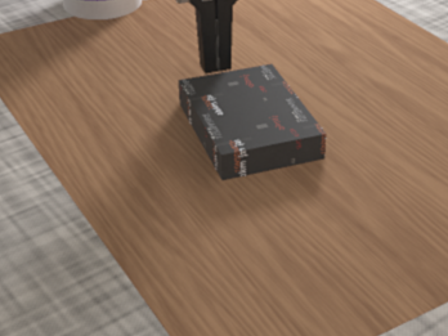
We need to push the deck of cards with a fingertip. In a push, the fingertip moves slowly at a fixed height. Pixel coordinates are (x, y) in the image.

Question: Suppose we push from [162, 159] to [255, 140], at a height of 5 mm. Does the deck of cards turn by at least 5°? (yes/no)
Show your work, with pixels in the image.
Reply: In the image, it goes mostly right.
The center of mass is at [248, 117]. Projected to the push's height, it's at [248, 122].
The push's line passes below the center of mass.
Pushing right, below the center of mass, turns it counterclockwise.
Answer: yes
